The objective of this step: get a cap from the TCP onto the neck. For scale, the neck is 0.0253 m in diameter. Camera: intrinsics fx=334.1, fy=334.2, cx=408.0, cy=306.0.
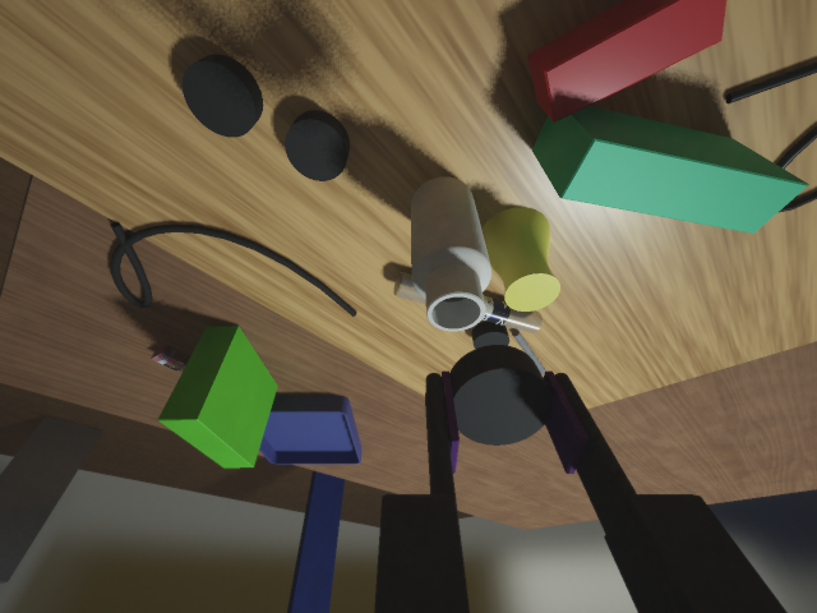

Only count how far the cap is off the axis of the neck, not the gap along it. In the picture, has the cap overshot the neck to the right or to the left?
It has overshot to the right.
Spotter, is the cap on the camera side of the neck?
Yes
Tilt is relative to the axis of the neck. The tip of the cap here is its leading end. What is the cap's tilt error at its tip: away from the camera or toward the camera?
The tip is off by 21° away from the camera.
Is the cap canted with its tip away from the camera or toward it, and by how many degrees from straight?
Tip away from the camera, 21°
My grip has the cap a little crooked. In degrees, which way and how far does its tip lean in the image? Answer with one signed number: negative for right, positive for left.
4°
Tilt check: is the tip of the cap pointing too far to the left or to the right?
left
